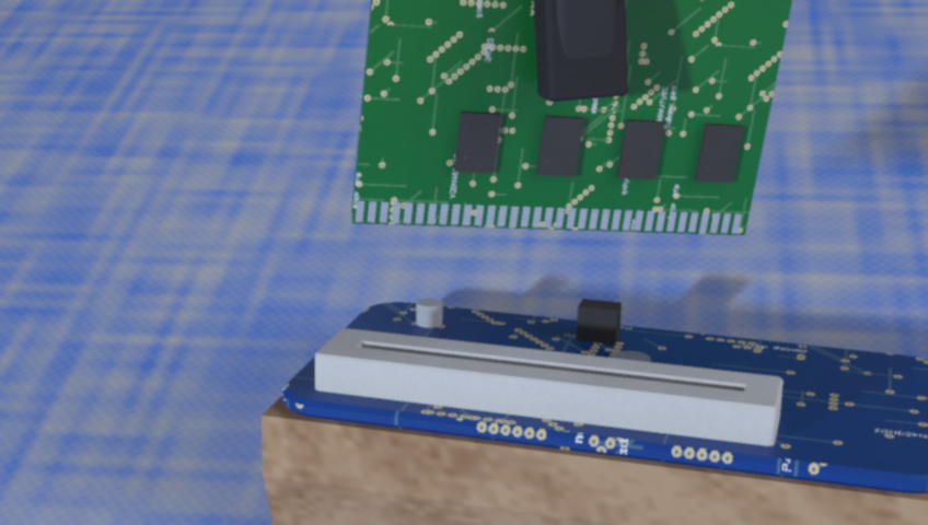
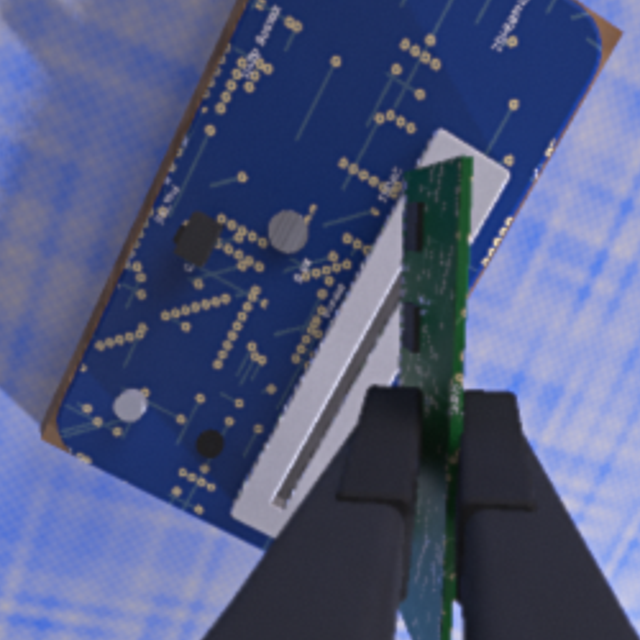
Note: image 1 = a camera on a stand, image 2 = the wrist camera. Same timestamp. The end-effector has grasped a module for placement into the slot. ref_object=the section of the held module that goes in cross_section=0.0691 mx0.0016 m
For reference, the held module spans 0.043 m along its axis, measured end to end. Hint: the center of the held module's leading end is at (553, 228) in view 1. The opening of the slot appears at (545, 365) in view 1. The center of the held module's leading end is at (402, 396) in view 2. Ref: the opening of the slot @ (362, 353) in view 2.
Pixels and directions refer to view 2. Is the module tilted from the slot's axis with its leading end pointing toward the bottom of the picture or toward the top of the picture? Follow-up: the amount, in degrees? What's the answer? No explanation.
Down, 4°
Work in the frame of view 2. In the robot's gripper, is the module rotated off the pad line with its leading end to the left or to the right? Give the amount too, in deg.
Left, 11°
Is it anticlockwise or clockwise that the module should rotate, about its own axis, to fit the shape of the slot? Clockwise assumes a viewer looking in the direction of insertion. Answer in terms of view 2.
Clockwise
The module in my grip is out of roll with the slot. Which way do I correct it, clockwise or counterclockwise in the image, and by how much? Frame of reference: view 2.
Clockwise, by 28°.
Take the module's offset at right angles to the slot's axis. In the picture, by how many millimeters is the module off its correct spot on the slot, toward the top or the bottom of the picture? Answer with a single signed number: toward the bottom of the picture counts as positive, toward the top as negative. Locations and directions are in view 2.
+1.7 mm
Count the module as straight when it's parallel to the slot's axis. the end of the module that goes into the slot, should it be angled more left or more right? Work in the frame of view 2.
right
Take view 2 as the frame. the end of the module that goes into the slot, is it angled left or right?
left
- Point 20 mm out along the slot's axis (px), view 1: (549, 258)
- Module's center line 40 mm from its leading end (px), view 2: (449, 447)
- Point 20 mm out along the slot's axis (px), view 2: (362, 376)
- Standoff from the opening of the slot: 27.3 mm
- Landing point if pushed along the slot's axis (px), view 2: (396, 362)
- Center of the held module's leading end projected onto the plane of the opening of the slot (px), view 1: (547, 379)
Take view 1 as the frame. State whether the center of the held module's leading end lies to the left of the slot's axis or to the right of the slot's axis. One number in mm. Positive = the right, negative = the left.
0.5
